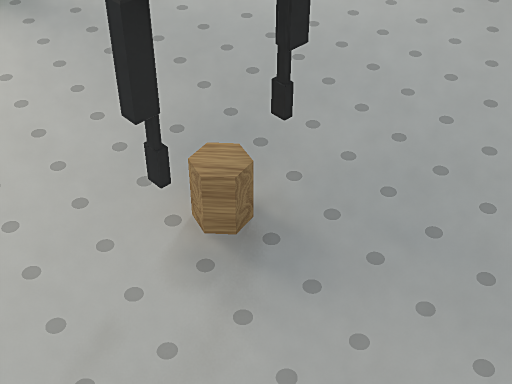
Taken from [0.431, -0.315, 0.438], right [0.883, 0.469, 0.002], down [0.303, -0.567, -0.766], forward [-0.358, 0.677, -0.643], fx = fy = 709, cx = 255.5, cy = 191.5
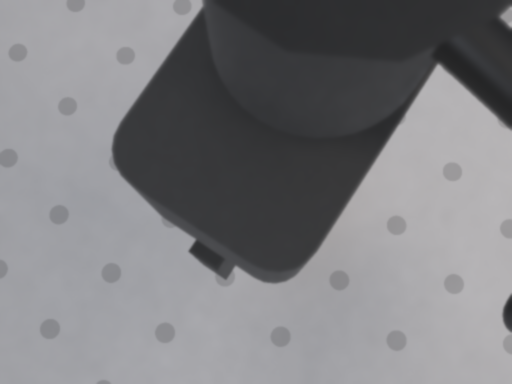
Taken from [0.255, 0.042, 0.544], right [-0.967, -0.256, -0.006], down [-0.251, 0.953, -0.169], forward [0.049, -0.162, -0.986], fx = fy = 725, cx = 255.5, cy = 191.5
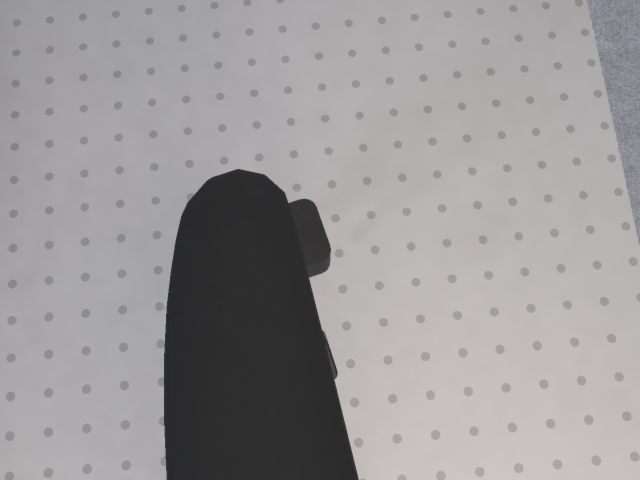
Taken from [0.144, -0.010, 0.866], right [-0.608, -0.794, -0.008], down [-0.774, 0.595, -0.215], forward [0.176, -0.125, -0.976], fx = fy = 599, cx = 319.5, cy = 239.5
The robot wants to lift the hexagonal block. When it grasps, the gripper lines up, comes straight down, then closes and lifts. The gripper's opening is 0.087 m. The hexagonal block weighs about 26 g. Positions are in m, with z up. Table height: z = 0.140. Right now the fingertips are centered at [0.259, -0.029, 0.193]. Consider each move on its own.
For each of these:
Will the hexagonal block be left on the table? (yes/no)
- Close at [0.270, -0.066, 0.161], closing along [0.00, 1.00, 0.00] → yes
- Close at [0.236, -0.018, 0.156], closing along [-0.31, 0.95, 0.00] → yes
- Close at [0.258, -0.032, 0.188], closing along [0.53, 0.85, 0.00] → yes
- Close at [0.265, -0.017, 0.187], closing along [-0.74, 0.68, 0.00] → yes
